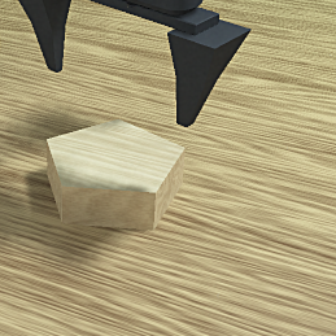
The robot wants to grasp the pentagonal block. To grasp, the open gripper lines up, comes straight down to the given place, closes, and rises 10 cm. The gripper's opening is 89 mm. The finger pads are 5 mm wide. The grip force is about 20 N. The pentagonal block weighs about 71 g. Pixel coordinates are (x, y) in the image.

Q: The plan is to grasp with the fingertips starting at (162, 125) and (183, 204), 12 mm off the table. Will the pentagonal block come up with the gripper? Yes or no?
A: No
